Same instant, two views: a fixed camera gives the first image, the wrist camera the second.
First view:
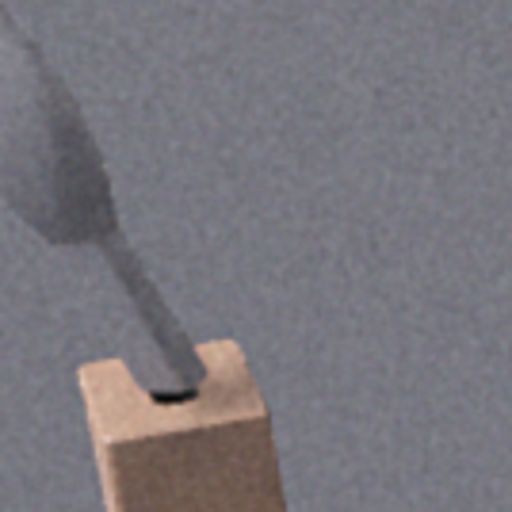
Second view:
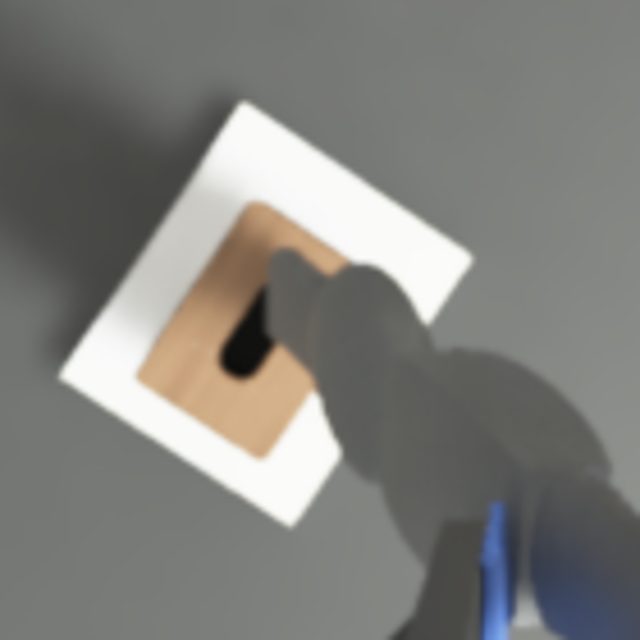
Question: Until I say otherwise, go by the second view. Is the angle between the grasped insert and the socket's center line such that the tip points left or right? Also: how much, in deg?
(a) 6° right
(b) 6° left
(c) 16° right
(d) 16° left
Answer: d
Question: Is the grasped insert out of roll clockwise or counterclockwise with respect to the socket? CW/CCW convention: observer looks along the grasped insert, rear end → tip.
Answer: Counterclockwise
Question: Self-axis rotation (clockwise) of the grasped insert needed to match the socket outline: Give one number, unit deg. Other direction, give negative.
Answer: 33
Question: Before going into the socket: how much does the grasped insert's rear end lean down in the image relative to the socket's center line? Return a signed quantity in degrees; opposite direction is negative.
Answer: 12
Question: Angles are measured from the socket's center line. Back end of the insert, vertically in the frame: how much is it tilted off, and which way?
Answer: 12°, down
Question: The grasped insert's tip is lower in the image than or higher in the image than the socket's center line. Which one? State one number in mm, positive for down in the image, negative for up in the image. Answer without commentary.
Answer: -3.7
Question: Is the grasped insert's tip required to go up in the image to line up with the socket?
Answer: No
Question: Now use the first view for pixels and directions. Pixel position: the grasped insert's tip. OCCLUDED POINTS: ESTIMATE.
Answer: x=174, y=381
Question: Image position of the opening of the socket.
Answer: x=171, y=386
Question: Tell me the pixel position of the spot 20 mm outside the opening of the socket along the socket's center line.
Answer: x=130, y=174
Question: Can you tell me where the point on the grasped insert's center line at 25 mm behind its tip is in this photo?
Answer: x=24, y=139
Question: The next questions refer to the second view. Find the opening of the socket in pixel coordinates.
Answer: x=258, y=331
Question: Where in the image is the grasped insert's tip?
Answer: x=283, y=293
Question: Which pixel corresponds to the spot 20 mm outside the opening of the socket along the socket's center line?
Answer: x=251, y=343
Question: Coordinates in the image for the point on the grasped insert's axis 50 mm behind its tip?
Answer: x=463, y=455
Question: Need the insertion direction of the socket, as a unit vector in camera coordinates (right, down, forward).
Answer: [-0.11, -0.10, 0.99]
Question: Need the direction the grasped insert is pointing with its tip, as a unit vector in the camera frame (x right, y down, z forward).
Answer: [-0.37, -0.29, 0.88]
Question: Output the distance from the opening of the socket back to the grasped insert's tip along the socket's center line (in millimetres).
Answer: 2.0 mm
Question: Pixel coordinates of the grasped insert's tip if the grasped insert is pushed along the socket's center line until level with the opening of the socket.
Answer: x=284, y=292
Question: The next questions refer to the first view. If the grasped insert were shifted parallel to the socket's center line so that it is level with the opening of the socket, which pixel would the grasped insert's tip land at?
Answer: x=178, y=402
